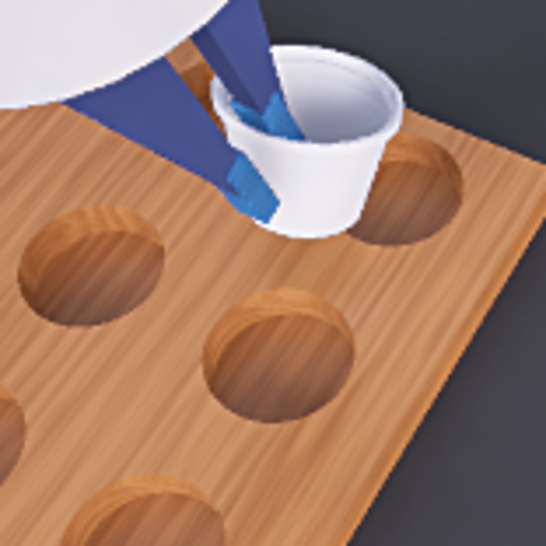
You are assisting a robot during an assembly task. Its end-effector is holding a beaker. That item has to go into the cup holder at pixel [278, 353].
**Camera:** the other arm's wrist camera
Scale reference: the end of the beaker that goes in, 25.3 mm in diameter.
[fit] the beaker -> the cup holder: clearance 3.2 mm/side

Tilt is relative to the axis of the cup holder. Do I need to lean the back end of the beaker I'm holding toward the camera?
Yes.
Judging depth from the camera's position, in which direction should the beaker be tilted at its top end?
Toward the camera's position
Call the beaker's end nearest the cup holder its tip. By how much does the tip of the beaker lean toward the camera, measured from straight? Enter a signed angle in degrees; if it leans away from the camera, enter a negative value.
14.2°
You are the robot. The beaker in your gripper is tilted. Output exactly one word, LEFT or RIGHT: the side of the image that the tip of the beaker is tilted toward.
LEFT
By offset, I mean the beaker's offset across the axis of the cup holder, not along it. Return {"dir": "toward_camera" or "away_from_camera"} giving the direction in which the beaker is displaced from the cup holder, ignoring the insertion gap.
{"dir": "away_from_camera"}
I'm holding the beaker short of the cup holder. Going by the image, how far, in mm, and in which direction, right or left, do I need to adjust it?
13.5 mm, left
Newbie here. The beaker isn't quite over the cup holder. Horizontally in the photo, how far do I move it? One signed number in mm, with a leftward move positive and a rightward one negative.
+13.5 mm
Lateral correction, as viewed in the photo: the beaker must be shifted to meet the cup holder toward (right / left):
Left
